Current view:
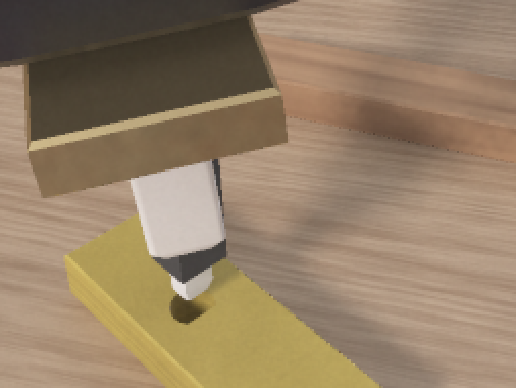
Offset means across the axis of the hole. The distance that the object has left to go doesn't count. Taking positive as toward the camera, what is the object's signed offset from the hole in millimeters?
-1.3 mm
